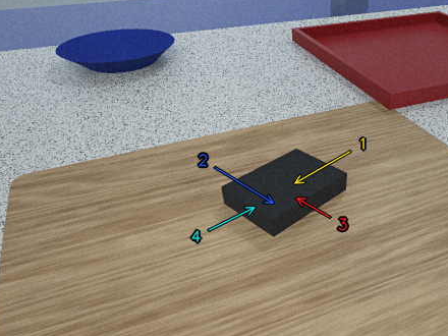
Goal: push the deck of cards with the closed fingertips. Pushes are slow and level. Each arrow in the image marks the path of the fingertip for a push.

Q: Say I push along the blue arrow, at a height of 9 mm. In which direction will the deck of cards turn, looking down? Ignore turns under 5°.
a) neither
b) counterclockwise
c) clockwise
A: b
